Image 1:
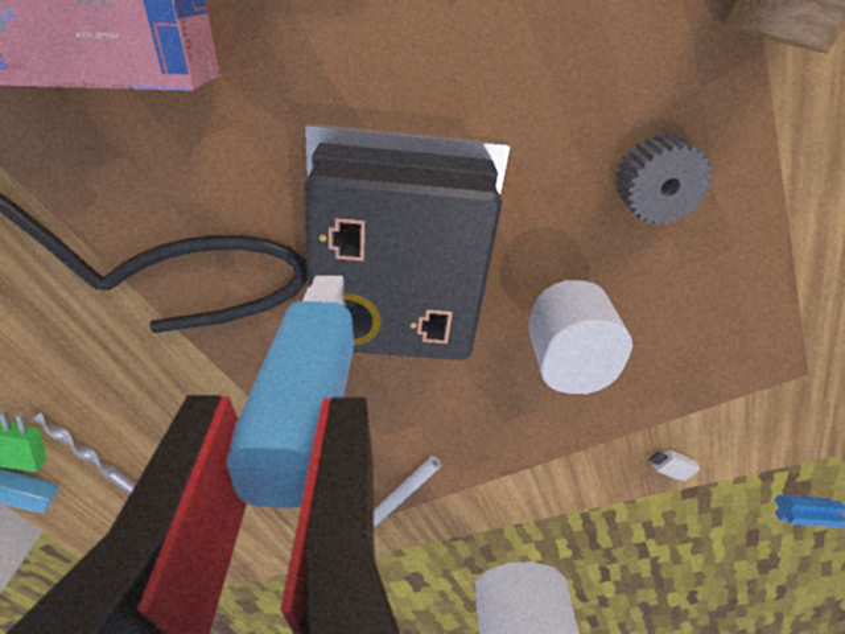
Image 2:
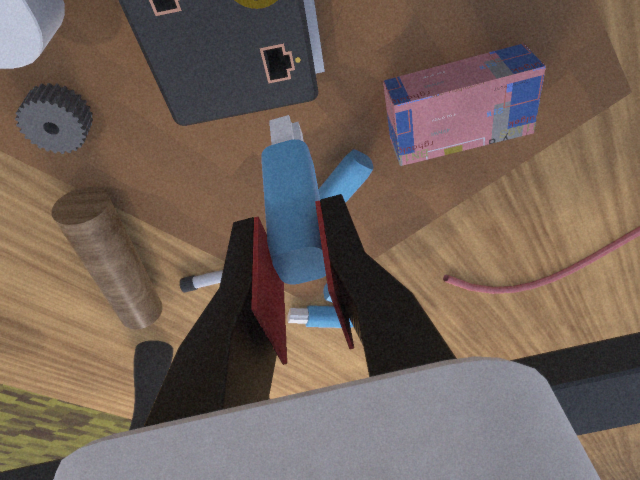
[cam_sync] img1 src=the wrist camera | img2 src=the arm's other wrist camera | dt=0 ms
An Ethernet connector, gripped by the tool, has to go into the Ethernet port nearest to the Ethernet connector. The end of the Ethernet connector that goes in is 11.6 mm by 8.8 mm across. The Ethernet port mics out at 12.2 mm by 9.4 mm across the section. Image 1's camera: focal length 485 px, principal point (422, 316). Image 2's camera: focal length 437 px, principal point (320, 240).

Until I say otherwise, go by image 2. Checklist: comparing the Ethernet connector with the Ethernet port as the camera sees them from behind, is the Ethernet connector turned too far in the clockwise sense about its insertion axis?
No

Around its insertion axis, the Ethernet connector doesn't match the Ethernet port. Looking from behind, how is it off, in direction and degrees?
Counter-clockwise by 5°

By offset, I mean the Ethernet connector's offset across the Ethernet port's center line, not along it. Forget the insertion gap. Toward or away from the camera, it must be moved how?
Toward the camera

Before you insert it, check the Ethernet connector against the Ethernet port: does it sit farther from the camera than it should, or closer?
Farther

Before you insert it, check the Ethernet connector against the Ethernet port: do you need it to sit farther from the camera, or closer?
Closer

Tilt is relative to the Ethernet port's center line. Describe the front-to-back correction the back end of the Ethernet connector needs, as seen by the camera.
Leaning toward the camera

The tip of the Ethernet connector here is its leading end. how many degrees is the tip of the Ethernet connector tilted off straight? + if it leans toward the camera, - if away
+2°

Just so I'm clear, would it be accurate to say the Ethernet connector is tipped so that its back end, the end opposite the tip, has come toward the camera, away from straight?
No
